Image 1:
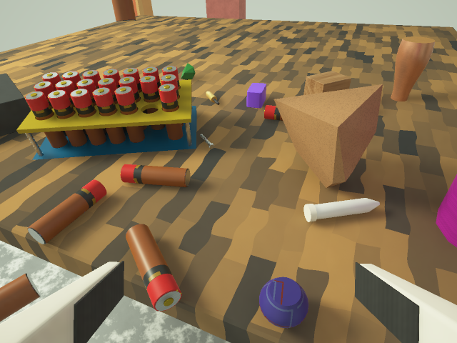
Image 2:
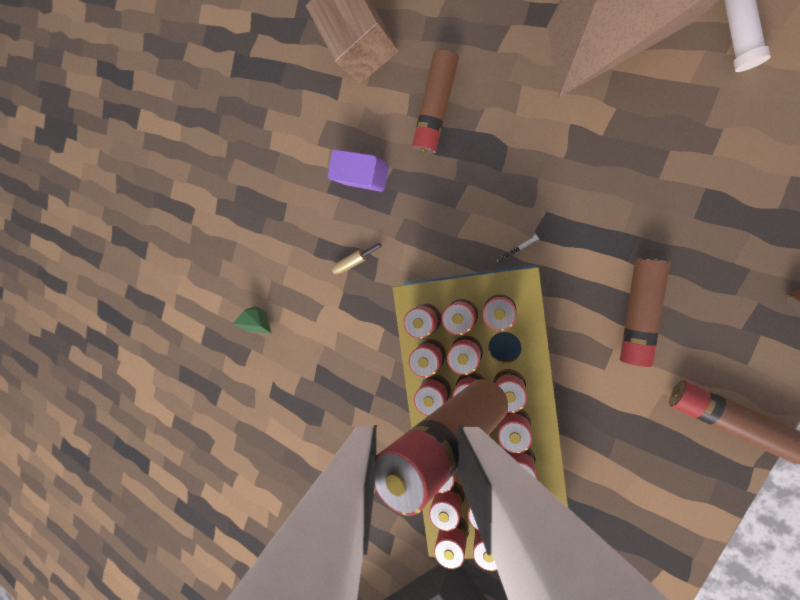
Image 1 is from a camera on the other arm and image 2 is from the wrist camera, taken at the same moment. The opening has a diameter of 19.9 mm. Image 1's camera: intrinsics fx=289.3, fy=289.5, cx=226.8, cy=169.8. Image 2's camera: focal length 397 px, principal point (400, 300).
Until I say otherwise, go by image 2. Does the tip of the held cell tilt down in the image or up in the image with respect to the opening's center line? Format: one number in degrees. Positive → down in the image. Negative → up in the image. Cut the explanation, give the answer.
-4

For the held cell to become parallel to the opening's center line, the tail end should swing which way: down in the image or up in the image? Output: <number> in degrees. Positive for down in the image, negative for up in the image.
-4

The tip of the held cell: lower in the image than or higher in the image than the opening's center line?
lower

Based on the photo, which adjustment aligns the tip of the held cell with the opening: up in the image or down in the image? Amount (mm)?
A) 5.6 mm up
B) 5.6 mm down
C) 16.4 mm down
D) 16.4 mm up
A
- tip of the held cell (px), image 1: (126, 21)
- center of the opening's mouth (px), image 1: (149, 108)
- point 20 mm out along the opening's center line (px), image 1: (146, 92)
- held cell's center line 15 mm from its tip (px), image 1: (122, 3)
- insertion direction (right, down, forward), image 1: [0.02, 0.72, 0.69]
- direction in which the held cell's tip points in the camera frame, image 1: [0.08, 0.91, 0.42]
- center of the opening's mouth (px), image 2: (504, 347)
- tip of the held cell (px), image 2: (486, 400)
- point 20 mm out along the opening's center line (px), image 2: (504, 354)
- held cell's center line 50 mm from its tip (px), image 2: (424, 457)
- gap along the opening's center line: 90.1 mm
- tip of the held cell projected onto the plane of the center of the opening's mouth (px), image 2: (492, 356)
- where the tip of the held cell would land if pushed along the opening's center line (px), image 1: (146, 105)

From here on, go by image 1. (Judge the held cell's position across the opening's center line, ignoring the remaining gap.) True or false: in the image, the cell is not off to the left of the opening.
False

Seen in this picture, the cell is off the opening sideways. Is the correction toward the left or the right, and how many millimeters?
Toward the right, 2.7 mm
